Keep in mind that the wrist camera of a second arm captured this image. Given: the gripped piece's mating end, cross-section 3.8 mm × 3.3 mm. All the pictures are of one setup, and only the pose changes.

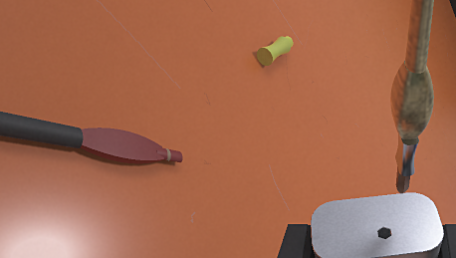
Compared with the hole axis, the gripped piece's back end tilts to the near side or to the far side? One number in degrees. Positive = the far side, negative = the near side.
-2
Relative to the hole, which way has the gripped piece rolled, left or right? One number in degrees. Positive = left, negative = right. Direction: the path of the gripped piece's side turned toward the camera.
-1
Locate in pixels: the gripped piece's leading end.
(401, 191)
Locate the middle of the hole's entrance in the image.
(384, 232)
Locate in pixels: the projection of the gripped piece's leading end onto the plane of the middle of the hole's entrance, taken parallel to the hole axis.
(399, 213)
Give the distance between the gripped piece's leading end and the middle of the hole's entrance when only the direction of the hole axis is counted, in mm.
10 mm

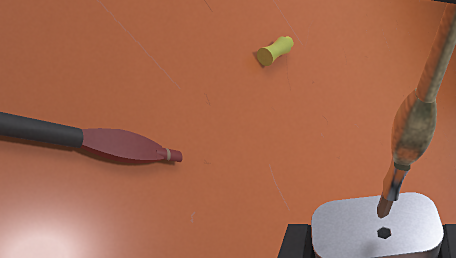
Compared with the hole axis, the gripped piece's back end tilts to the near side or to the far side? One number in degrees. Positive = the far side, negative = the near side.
+3
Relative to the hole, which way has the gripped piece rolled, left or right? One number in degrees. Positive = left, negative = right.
+10
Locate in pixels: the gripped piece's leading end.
(381, 216)
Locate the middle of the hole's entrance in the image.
(384, 232)
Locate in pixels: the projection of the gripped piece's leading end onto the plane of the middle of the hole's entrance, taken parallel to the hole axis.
(380, 230)
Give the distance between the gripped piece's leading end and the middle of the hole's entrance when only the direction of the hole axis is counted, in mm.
7 mm

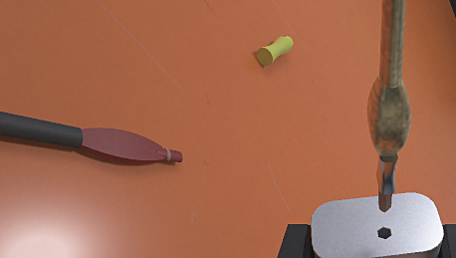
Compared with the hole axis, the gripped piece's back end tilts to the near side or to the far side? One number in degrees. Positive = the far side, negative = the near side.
0
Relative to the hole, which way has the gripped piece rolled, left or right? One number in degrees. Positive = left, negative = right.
0
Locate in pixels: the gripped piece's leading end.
(384, 210)
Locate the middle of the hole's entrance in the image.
(384, 232)
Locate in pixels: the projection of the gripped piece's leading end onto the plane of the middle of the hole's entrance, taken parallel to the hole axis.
(383, 232)
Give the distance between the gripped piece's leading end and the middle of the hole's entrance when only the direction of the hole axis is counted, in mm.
11 mm

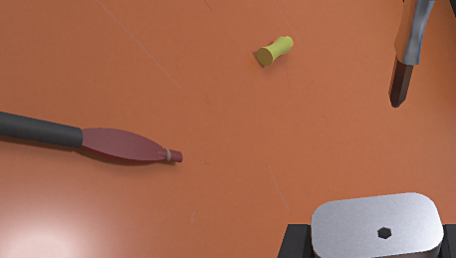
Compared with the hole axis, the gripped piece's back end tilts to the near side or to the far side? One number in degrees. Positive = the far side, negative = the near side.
+2
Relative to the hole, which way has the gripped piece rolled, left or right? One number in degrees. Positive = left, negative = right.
+2
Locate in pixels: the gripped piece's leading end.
(394, 105)
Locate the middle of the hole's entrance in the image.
(384, 232)
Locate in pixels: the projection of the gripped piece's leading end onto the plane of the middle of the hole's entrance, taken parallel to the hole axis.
(388, 225)
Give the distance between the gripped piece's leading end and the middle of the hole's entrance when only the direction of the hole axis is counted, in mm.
42 mm

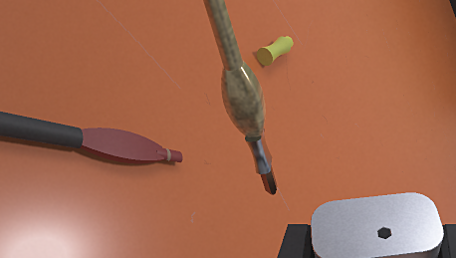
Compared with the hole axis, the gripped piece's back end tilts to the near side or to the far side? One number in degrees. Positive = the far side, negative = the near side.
+4
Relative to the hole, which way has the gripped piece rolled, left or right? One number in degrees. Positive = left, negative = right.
+2
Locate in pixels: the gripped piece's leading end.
(273, 193)
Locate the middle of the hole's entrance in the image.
(384, 232)
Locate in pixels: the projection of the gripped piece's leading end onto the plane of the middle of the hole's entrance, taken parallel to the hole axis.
(277, 206)
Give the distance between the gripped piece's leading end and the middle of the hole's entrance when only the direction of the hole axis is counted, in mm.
6 mm

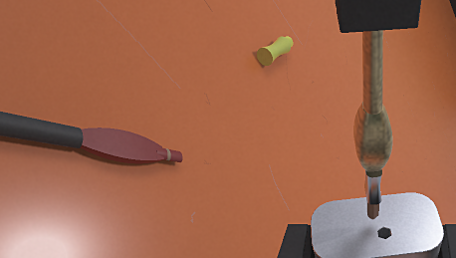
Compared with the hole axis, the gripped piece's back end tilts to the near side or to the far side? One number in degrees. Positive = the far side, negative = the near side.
-1
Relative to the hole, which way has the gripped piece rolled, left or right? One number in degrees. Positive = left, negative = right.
0
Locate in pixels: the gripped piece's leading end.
(372, 217)
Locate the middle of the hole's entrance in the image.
(384, 232)
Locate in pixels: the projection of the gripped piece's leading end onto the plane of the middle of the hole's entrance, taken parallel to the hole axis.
(372, 223)
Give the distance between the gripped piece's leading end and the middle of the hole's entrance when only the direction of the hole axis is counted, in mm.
3 mm
